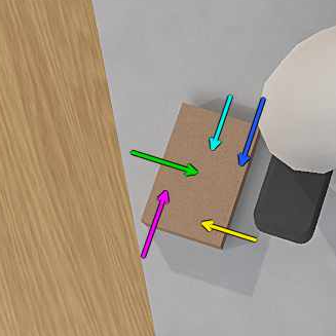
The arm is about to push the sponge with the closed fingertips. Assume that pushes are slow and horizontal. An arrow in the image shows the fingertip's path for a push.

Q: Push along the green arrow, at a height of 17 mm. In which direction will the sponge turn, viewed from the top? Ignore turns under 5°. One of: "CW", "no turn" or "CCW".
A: no turn
